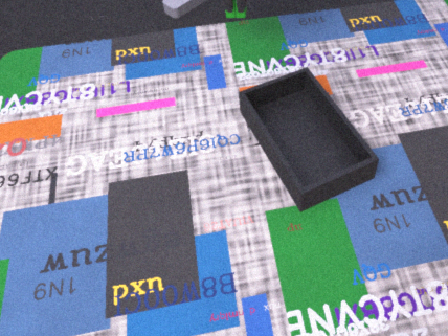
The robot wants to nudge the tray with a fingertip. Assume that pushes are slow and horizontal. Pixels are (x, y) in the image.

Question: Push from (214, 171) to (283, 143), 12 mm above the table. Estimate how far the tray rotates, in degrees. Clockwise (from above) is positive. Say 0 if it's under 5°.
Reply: 0
